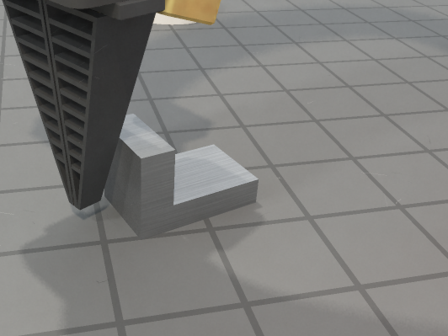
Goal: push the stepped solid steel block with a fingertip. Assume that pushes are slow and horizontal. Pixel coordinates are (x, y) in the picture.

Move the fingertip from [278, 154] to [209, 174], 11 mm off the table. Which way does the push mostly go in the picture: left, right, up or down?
left

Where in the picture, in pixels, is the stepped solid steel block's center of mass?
[166, 179]

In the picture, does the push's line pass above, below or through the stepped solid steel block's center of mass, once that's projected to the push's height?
Through it

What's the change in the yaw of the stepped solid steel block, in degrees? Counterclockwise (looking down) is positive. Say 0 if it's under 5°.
0
